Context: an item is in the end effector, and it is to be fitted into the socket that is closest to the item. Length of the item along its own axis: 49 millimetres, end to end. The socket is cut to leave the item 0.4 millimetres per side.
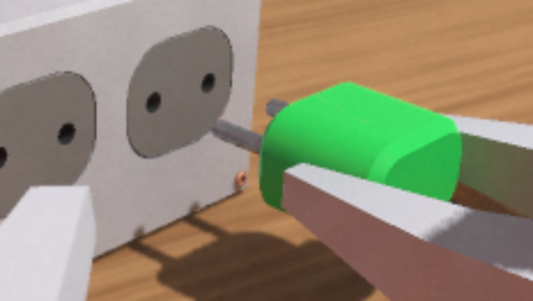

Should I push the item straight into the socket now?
Yes. It's lined up and straight, so push it straight in.
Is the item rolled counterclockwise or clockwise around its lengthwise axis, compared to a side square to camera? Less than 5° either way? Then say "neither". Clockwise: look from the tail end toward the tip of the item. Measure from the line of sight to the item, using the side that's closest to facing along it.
counterclockwise
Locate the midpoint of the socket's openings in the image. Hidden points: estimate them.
(181, 92)
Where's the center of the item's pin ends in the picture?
(244, 116)
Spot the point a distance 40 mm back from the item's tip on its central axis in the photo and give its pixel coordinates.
(387, 173)
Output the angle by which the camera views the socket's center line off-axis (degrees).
52°
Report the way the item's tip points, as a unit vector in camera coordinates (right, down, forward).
[-0.80, -0.33, 0.50]
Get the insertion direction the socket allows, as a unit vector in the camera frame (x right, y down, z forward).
[-0.80, -0.32, 0.50]
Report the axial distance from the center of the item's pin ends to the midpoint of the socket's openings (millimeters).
19.2 mm
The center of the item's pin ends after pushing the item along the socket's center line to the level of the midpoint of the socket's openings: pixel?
(181, 92)
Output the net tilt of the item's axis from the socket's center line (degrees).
0°
